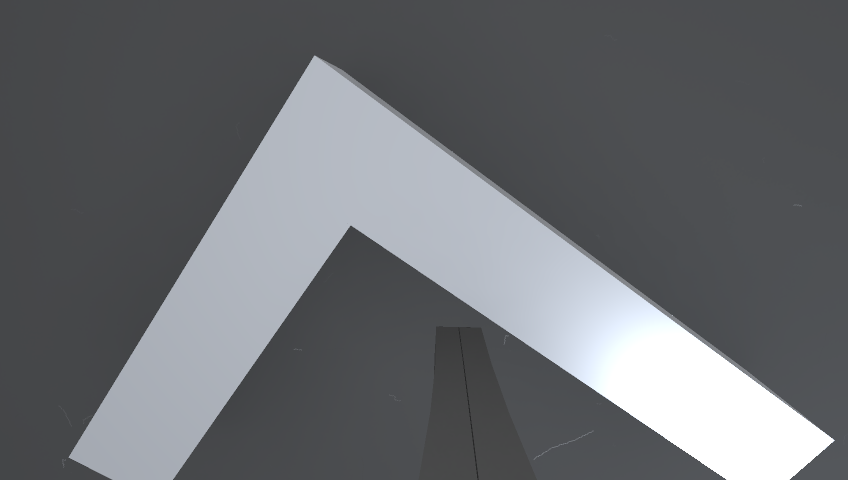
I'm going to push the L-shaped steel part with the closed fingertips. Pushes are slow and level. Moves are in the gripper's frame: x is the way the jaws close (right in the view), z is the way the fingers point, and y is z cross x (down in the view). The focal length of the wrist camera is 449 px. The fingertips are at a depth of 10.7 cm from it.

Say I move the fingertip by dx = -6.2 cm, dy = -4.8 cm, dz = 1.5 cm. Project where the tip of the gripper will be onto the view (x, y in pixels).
(165, 113)

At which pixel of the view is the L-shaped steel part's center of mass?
(430, 299)

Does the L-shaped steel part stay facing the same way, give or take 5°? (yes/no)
yes

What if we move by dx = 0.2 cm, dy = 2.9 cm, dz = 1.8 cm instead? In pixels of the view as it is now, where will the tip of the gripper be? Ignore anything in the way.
(454, 364)

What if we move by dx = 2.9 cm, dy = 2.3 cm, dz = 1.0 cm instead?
(549, 373)
